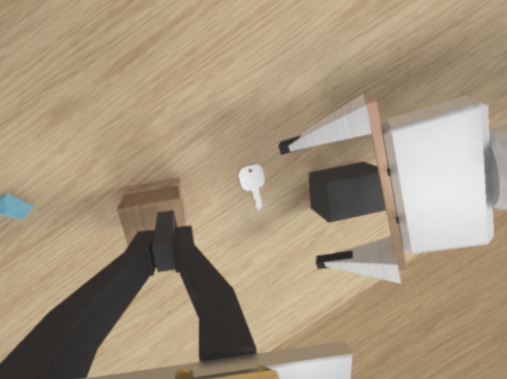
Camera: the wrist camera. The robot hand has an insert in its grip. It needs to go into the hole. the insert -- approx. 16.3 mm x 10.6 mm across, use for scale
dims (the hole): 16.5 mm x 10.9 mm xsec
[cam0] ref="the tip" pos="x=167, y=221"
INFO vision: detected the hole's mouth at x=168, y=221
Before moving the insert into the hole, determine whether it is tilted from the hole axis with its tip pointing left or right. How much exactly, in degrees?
0°

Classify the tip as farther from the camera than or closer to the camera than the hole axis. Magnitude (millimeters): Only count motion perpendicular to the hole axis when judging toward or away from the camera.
5.4 mm closer

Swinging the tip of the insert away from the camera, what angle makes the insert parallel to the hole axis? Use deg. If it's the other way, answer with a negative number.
0

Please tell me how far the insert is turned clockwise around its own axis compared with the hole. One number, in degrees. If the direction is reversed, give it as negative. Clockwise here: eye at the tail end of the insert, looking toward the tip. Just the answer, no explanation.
3

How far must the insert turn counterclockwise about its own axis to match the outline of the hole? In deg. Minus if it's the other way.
3
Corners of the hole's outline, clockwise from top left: x=159, y=212, x=173, y=209, x=177, y=229, x=163, y=232
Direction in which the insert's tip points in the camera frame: [-0.17, -0.37, 0.91]
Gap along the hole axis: 15.9 mm
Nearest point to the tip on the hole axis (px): x=168, y=228
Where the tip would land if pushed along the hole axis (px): x=167, y=214
